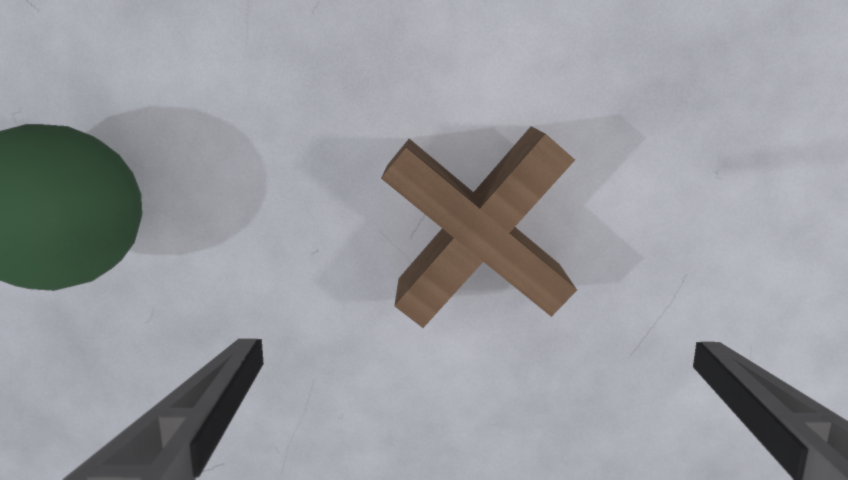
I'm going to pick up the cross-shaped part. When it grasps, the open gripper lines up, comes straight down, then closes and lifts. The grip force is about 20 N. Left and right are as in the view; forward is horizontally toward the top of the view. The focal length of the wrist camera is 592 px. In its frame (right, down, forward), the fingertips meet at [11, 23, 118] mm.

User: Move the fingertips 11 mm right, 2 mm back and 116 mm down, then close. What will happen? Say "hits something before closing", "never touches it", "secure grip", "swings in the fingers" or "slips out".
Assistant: secure grip

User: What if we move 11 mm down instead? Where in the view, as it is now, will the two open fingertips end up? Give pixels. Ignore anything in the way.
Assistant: [277, 327] and [671, 330]
